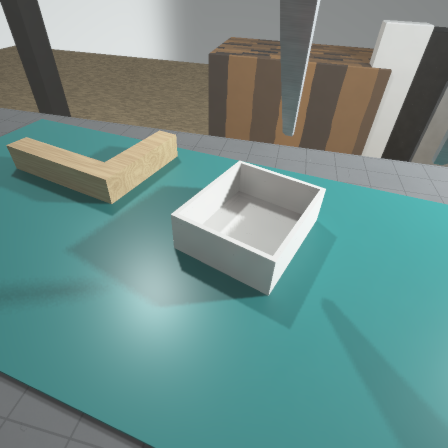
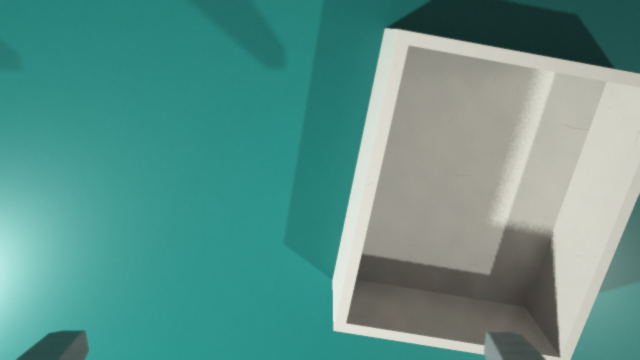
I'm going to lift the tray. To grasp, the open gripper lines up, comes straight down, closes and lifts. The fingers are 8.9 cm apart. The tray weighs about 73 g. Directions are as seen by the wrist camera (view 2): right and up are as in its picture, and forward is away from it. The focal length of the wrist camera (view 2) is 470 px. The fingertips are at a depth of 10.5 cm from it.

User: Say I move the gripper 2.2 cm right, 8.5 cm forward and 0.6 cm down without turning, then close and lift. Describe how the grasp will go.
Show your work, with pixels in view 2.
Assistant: Open fingertips: [245, 283] and [465, 283]
Their height above the table: 1.8 cm
Way in: clear.
The fingers overlap it by 1.9 cm from their tips.
Width at the pads: 0.5 cm
Once gripped, the pads press on it head-on.
Weight: about 73 g
Center of mass: [472, 194], 6.3 cm horizontally from the middle of where it's gripped
The pads can hold that.
Answer: It's held firmly, and lifts cleanly.
